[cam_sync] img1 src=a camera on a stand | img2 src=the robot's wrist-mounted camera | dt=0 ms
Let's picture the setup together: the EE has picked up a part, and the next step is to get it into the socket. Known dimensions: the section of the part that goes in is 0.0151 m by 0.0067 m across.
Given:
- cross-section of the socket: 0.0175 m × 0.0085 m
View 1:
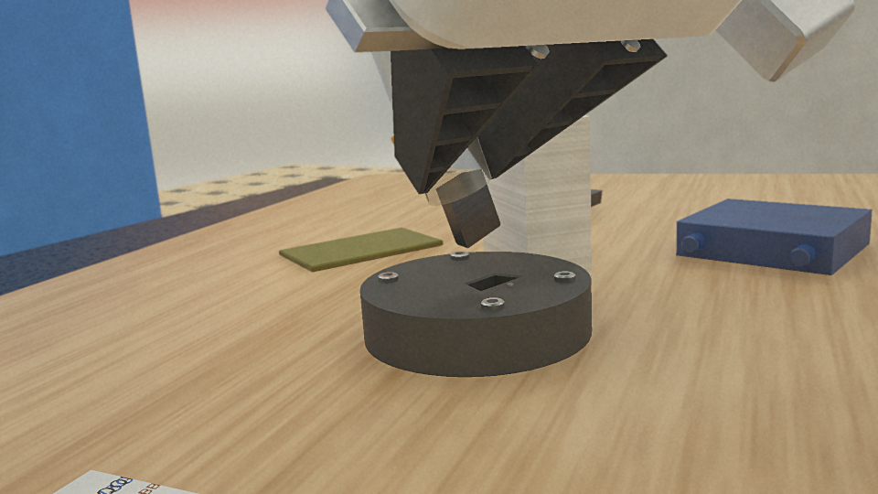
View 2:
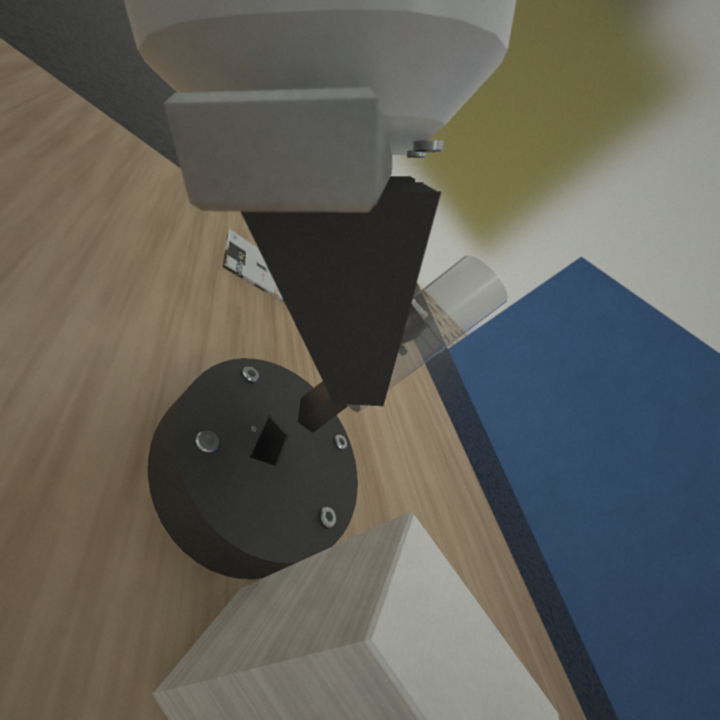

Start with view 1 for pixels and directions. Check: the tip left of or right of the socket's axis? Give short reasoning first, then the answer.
Tip at (477, 236), socket at (491, 280)
Gap along the axis ≈ 14.1 mm
Pushed straight in, it lands at (479, 282)
Its miss has a component of 11.7 px left
Scale that way ≈ 3.33 px/mm
Offset = 11.7 / 3.33 = 3.5 mm
Answer: Left
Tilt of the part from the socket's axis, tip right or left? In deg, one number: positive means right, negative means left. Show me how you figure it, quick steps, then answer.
Tip at (477, 236)
20 mm back along its center line: (454, 174)
If it were straight, that would be at (473, 169)
The difference has a component of 19.1 px left
At about 3.47 px/mm, that's 19.1 / 3.47 = 5.5 mm
Its back end leans asin(5.5 / 20) = 16° that way, so its tip points right
Answer: 16
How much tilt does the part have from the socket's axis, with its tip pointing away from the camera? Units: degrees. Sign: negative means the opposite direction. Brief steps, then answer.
If it were straight, the part would be seen about 77° from end-on
It's seen about 71° from end-on
Its back end leans 77 - 71 = 6° towards the camera, so its tip points away from the camera
Answer: 6
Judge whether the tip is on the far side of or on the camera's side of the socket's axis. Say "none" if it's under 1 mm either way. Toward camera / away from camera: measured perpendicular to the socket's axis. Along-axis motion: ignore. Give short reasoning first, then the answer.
View 1: tip at (477, 236), socket at (491, 280)
View 2: tip at (305, 416), socket at (272, 442)
Let g be the gap along the axis, d the offset away from view 1's camera, and s the offset to the right in view 1
s ≈ -3.5 mm
In view 1 it looks 13.1 mm out along the axis: 0.96 g + 0.29 d = 13.1
In view 2 it looks 0.0 mm across the axis (down is positive): 0.93 d - 0.37 s = 0.0
Solving: g = 14.1 mm, d = -1.4 mm
Answer: Camera's side
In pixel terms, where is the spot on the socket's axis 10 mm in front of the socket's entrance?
(489, 248)
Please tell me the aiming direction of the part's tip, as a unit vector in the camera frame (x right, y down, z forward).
[0.34, 0.88, 0.33]
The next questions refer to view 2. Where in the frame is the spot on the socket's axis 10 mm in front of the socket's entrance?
(291, 427)
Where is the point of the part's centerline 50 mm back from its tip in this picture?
(434, 317)
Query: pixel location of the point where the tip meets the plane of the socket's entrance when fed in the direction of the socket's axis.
(279, 436)
